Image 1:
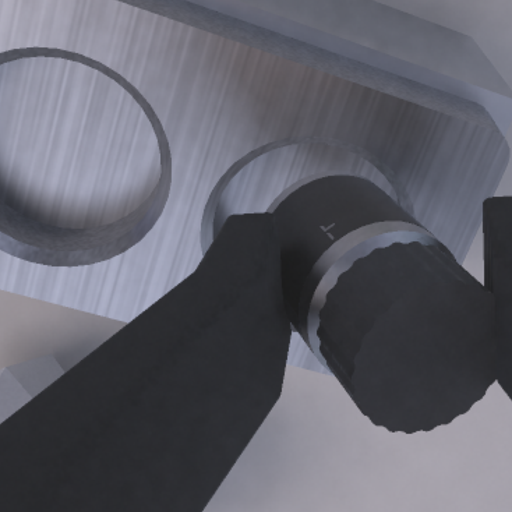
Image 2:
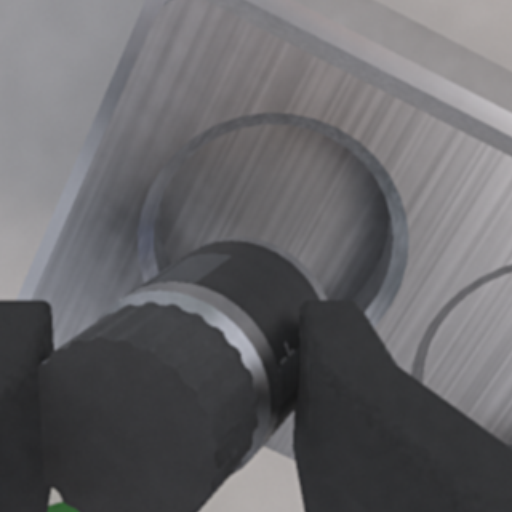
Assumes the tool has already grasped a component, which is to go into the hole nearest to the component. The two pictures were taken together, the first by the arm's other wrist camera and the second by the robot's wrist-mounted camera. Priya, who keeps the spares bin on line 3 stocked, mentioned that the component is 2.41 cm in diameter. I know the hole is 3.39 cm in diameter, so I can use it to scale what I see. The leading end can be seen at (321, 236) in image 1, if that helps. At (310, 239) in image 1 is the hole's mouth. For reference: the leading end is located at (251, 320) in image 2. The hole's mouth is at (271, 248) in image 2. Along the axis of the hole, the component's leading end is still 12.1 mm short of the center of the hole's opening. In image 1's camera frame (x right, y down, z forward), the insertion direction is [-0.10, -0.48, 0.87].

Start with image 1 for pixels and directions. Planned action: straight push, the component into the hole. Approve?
No. Tilt the component's rear end 19 degrees left and 2 degrees closer to the camera, pivoting on its leading end. Move the component 6 mm farther from the camera. Then push it straight in.
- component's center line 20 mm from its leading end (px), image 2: (191, 374)
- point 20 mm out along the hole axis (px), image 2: (266, 302)
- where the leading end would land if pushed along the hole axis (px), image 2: (255, 287)
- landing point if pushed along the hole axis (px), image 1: (318, 207)
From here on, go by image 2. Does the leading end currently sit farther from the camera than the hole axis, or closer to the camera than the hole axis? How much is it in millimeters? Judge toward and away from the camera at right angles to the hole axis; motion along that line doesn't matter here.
6 mm farther
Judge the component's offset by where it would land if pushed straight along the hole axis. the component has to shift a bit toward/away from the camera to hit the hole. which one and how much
toward, 6 mm
